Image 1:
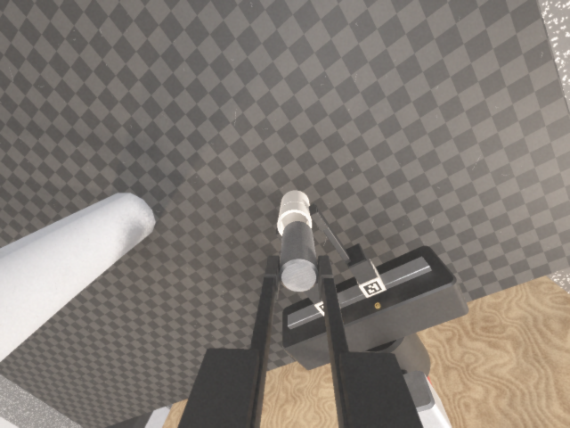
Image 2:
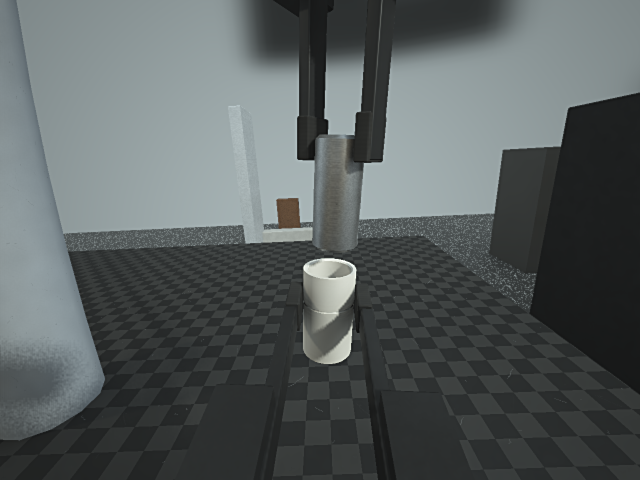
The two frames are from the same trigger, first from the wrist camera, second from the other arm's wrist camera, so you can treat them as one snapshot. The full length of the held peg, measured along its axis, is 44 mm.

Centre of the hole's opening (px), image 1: (294, 225)
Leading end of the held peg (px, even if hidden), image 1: (297, 233)
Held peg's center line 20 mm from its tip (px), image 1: (298, 250)
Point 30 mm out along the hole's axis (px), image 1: (293, 249)
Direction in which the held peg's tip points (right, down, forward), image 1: [0.03, -0.40, 0.92]
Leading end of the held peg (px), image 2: (334, 246)
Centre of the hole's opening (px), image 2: (329, 267)
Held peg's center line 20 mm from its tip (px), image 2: (337, 199)
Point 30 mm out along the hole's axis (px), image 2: (332, 200)
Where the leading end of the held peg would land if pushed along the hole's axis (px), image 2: (333, 269)
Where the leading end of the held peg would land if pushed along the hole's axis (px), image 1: (297, 226)
